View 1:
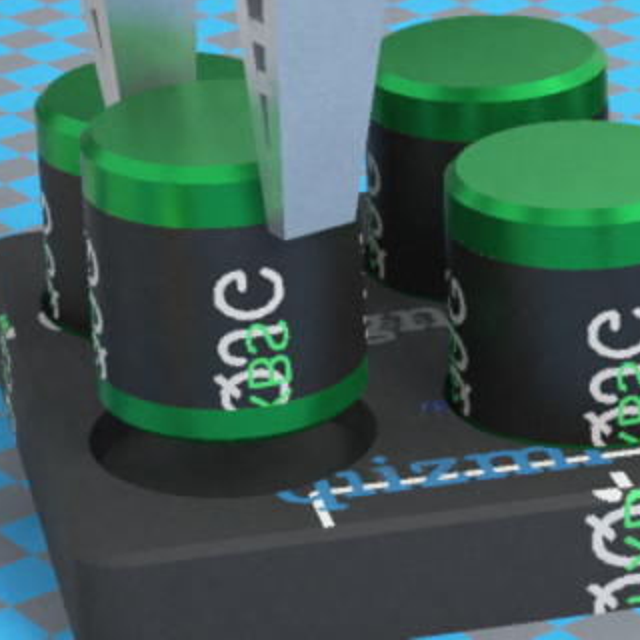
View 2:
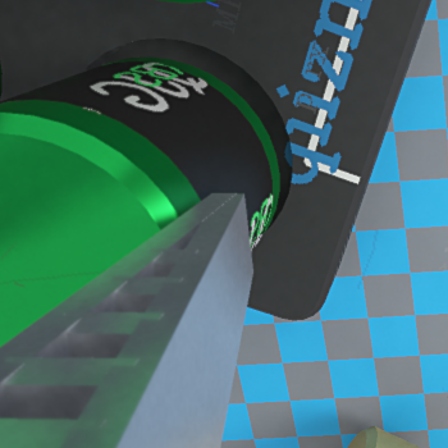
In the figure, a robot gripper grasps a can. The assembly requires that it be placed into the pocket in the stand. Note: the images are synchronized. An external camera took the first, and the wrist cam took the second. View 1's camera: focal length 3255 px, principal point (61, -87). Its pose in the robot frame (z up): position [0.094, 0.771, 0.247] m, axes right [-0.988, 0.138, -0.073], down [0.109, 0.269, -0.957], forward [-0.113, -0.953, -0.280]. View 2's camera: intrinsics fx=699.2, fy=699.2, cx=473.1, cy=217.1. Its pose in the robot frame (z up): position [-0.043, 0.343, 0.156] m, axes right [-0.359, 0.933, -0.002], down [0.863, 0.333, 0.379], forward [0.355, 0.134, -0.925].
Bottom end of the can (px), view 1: (233, 391)
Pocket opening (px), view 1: (232, 432)
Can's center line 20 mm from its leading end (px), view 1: (225, 274)
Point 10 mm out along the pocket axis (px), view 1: (228, 374)
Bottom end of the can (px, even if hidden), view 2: (170, 167)
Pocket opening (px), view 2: (178, 154)
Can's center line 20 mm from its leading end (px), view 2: (121, 205)
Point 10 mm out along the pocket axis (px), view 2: (157, 170)
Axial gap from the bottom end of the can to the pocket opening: 8 mm
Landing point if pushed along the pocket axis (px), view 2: (186, 155)
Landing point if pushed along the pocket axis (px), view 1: (236, 435)

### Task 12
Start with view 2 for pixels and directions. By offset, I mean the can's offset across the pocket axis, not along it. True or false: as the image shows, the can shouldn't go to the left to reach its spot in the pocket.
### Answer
False

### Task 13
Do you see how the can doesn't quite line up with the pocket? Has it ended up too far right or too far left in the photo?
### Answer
It's ended up too far right.

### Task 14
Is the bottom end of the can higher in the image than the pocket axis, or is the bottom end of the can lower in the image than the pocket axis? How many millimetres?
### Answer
0 mm

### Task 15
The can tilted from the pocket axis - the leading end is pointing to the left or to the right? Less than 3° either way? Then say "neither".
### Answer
neither

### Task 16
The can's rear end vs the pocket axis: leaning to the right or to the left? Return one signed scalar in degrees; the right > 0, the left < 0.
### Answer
0

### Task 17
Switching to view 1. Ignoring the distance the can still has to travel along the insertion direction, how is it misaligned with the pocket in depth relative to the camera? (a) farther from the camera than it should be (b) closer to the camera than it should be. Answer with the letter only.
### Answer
b

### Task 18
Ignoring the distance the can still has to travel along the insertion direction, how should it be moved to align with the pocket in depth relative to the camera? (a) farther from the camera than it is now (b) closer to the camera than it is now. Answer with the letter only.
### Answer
a
